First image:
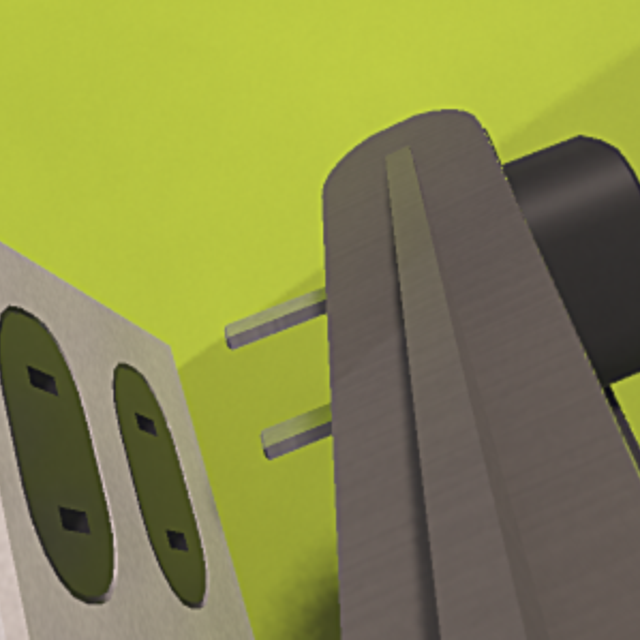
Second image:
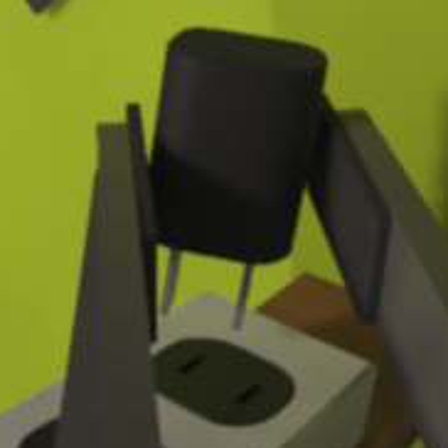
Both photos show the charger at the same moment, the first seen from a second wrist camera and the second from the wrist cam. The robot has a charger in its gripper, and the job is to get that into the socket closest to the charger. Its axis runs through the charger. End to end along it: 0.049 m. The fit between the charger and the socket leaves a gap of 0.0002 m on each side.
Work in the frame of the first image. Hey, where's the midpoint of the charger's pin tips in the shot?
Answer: (244,392)

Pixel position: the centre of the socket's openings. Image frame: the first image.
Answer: (161,481)

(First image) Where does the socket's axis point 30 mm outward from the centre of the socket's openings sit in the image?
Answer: (406,375)

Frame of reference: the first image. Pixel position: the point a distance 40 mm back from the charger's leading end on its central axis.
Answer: (562,265)

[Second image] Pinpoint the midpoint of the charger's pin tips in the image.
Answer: (202,315)

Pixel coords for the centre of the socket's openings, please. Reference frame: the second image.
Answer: (220,379)

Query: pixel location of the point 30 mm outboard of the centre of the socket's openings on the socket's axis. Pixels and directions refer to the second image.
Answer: (235,240)

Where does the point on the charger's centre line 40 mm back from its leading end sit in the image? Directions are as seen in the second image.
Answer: (240,102)

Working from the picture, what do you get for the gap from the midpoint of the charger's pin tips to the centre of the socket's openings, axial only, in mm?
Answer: 11.9 mm

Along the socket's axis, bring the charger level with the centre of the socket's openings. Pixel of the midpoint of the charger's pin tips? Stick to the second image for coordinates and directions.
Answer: (196,366)

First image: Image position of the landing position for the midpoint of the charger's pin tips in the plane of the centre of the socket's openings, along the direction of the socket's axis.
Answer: (148,433)

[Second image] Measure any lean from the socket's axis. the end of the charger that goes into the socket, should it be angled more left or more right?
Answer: right

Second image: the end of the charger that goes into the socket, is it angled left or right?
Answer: left

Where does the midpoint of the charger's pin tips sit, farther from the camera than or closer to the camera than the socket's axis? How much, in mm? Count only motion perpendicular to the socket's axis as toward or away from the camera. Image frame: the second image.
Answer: farther, 3.0 mm

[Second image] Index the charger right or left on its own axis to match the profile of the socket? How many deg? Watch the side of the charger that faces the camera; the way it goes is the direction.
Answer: left, 28 degrees

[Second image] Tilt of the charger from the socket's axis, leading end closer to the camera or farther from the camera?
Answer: closer

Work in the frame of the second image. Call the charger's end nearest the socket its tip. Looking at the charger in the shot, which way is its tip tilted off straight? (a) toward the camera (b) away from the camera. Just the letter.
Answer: a

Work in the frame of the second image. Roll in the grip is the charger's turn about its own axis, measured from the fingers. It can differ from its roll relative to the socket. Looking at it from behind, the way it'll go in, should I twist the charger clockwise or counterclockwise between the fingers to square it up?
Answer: counterclockwise

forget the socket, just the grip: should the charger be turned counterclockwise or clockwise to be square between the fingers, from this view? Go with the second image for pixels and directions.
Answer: counterclockwise

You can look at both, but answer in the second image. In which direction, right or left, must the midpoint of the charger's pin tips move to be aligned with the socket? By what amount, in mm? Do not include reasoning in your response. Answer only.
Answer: right, 4.4 mm

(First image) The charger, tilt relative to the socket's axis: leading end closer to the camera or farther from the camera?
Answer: closer

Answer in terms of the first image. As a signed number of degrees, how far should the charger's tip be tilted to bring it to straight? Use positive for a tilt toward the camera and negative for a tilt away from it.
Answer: -8°
